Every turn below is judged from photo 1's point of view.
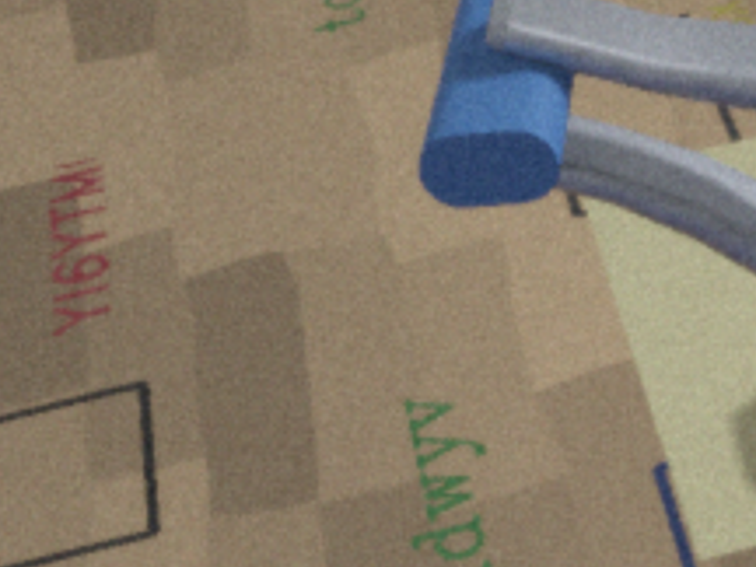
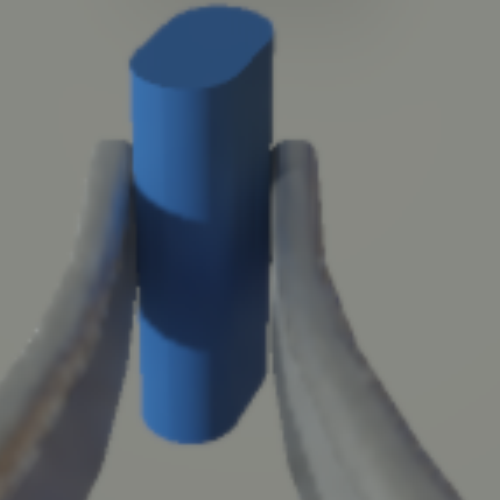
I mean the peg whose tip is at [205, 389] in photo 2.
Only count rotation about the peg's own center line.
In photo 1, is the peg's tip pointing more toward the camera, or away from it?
Toward

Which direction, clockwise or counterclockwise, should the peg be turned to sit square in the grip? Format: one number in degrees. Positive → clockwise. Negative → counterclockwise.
23.0
